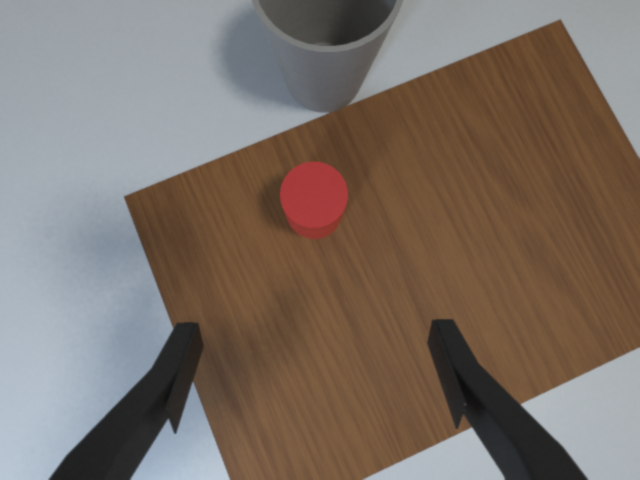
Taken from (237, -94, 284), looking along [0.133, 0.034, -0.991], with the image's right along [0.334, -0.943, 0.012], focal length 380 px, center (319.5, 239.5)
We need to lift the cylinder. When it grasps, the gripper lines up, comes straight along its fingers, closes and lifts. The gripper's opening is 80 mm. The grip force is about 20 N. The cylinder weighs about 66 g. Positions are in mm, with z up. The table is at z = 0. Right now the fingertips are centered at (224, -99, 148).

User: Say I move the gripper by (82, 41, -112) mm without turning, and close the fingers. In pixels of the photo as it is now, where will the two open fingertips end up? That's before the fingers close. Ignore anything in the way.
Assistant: (239, 178) and (358, 177)

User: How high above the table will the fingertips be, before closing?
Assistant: 35 mm

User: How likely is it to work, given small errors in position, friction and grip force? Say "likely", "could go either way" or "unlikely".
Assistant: likely
